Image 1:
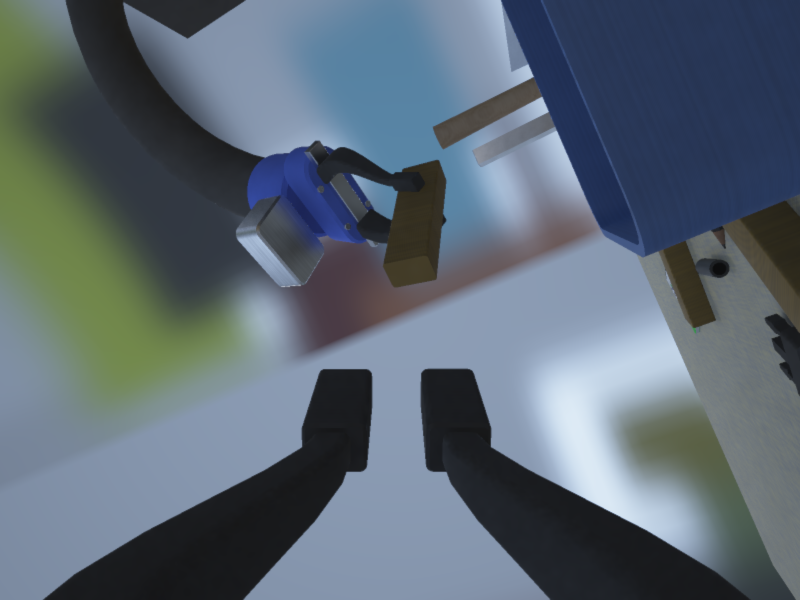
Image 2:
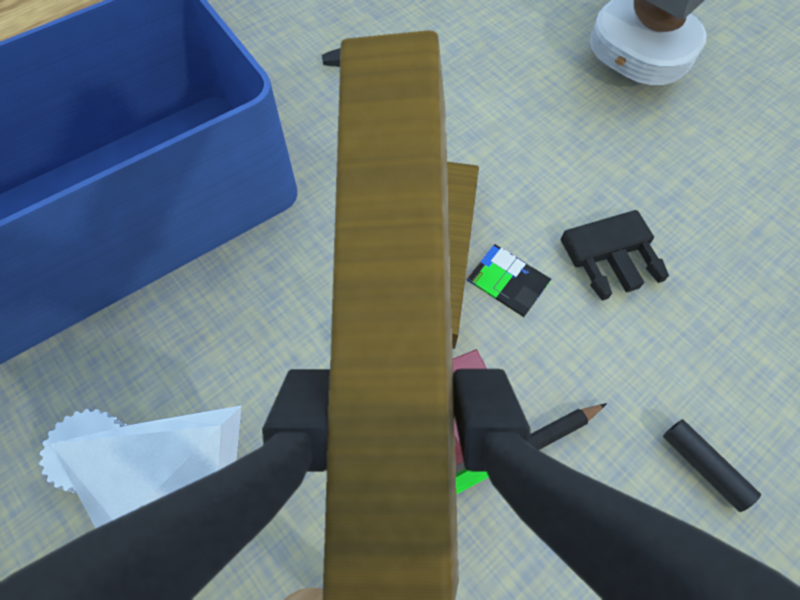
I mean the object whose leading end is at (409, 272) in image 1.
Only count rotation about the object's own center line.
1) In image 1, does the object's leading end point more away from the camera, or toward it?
Toward
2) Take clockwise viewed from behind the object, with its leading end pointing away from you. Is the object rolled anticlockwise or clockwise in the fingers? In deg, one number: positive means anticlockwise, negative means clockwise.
8
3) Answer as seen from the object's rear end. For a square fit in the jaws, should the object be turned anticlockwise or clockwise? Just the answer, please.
Clockwise
